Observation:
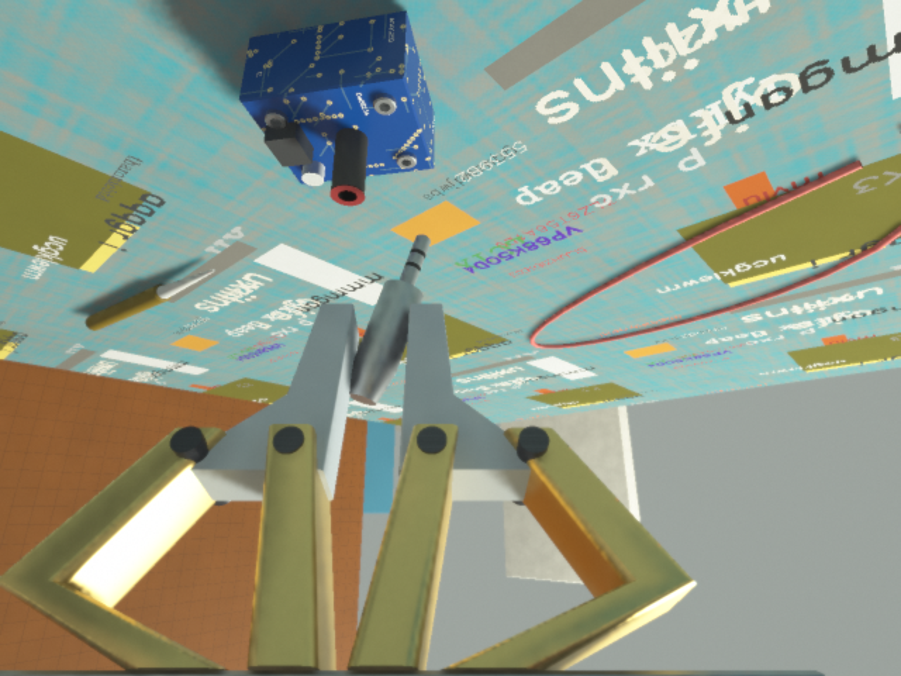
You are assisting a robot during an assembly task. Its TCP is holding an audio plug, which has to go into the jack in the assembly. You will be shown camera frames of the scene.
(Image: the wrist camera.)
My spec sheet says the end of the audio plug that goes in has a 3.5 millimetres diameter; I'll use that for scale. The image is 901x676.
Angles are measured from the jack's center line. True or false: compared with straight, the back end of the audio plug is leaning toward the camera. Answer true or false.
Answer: true

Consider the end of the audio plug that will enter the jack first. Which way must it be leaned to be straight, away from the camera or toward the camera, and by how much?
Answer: Toward the camera, 3°

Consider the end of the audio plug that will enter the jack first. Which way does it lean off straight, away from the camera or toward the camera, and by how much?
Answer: Away from the camera, 3°

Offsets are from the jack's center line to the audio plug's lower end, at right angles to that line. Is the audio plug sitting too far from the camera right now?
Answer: Yes

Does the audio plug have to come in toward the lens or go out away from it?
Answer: in

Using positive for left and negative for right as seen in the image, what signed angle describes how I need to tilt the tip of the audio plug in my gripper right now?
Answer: 17°

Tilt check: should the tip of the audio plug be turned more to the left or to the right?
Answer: left

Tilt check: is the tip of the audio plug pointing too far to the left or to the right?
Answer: right

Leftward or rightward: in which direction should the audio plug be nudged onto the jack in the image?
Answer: Leftward
